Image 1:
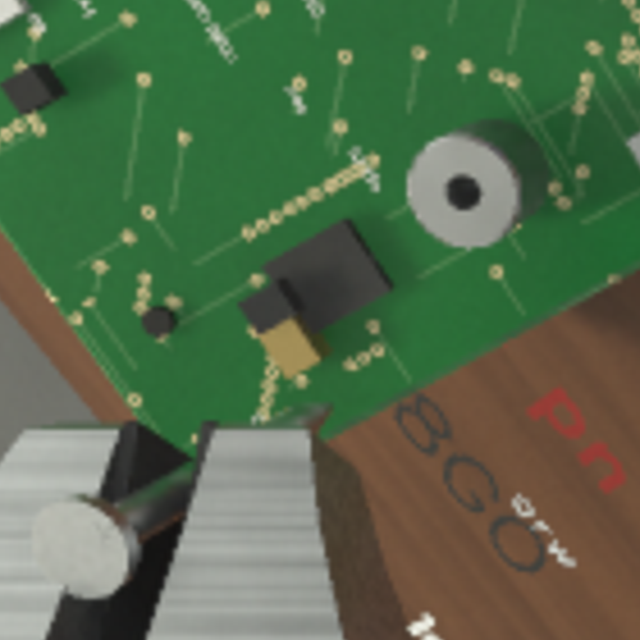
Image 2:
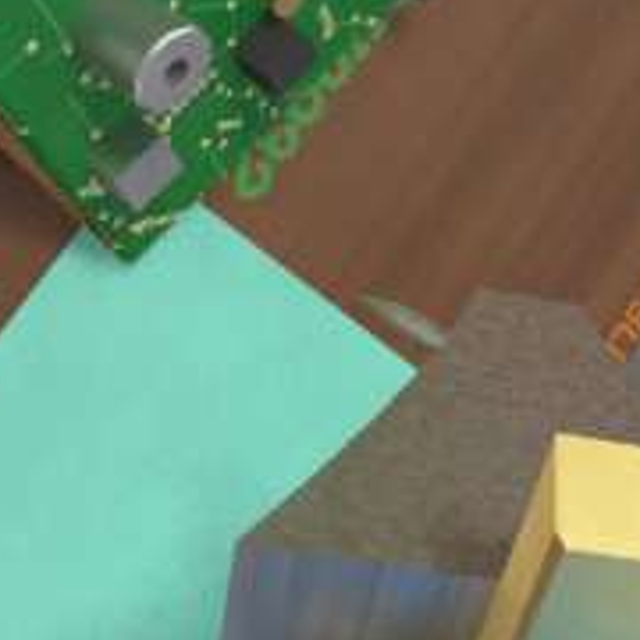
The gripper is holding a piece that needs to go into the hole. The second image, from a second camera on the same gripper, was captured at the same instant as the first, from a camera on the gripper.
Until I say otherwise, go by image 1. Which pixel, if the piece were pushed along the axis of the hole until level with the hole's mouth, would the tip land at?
[472, 292]
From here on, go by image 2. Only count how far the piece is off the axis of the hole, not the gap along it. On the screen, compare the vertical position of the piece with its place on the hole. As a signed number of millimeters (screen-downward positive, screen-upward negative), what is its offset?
+6.9 mm
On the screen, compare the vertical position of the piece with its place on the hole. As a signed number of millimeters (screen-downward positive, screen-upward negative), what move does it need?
-6.9 mm
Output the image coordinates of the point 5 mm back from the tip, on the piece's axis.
[401, 321]
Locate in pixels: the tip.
[360, 296]
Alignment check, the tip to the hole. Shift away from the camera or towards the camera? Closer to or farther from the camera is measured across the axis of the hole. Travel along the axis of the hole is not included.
away
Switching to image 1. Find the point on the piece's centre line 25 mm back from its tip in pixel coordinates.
[114, 529]
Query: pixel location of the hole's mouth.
[463, 192]
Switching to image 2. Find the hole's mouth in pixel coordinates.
[176, 72]
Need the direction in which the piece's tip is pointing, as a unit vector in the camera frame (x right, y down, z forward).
[-0.81, -0.43, 0.40]
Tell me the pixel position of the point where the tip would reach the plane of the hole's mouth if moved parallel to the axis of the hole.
[105, 103]
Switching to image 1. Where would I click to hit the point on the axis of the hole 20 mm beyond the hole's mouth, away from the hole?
[387, 238]
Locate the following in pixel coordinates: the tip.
[331, 405]
